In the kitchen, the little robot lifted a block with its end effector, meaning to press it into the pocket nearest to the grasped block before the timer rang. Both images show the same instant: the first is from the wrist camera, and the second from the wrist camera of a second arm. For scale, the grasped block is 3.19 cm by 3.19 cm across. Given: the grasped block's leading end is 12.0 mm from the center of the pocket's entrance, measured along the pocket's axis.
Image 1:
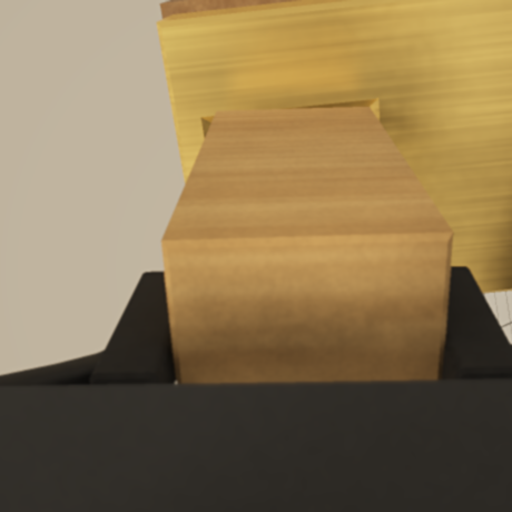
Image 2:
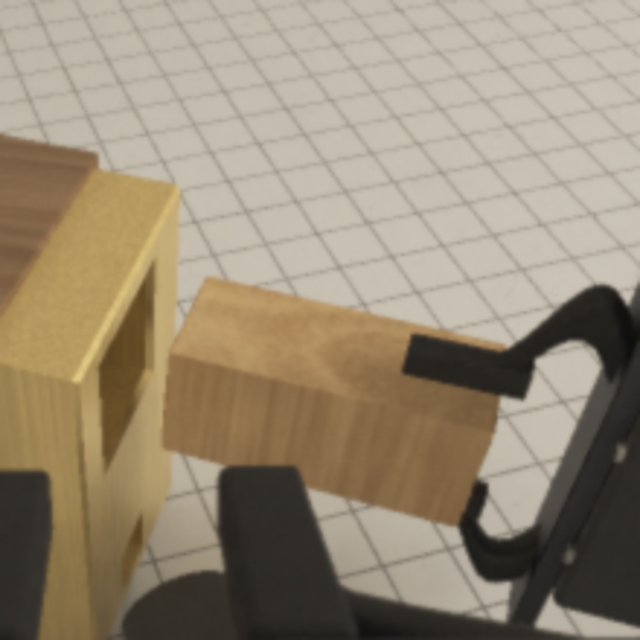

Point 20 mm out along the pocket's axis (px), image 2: (205, 387)
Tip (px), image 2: (182, 362)
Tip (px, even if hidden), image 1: (294, 181)
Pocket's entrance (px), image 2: (129, 369)

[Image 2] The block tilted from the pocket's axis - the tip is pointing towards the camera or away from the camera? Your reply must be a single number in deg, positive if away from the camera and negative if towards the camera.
-1

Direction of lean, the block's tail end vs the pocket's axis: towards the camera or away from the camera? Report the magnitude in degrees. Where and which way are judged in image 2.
Away, 1 deg
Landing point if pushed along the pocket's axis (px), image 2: (137, 351)

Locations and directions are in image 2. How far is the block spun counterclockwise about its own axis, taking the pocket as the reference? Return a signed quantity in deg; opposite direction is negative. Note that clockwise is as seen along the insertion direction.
-5

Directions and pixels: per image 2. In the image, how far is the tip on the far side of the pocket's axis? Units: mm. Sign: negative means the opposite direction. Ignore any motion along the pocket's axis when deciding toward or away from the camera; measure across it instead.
4.4
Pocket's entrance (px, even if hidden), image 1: (298, 192)
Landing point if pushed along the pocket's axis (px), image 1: (294, 166)
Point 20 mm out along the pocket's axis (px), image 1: (298, 222)
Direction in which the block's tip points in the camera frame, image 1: [-0.02, -0.41, 0.91]

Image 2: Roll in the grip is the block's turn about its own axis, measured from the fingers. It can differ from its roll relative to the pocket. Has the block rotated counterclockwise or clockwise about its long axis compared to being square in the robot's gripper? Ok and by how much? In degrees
0 deg
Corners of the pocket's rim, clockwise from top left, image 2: (152, 267), (152, 371), (106, 468), (101, 366)
